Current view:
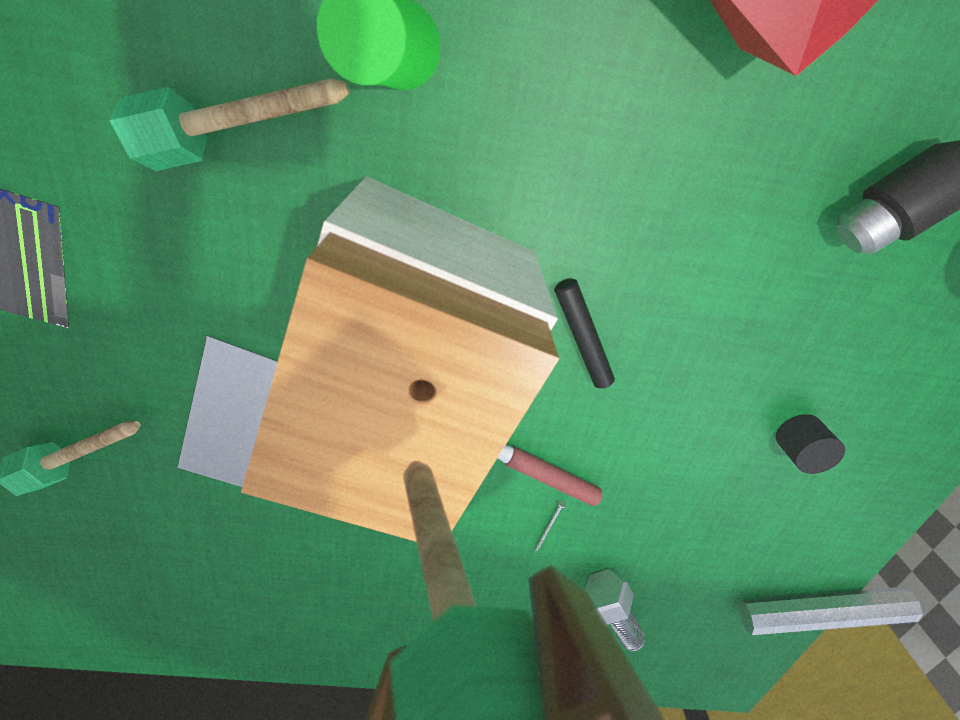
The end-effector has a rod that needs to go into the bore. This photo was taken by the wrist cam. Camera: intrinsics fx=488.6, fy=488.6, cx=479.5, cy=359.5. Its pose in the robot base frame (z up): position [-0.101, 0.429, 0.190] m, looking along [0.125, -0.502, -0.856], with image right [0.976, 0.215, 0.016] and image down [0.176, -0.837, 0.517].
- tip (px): (415, 467)
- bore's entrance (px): (421, 391)
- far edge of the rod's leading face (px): (415, 473)
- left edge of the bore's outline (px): (408, 390)
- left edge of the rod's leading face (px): (408, 466)
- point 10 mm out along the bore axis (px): (418, 414)
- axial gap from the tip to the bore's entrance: 1.90 cm
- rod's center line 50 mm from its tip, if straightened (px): (385, 689)
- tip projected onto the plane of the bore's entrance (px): (422, 418)

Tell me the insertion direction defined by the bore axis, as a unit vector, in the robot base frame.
[0.00, 0.00, -1.00]

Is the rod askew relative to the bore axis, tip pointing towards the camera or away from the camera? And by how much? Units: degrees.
away, 16 degrees

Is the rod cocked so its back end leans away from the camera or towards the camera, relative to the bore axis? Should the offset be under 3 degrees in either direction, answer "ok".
towards

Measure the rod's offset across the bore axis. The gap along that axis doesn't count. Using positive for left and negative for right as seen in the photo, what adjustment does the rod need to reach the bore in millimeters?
+1.2 mm

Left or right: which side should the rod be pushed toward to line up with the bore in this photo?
left

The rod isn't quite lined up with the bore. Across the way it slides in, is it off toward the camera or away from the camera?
away

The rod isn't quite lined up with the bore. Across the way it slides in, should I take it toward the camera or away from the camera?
toward

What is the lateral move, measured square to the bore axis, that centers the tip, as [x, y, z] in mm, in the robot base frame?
[-1.6, 9.1, 0.0]
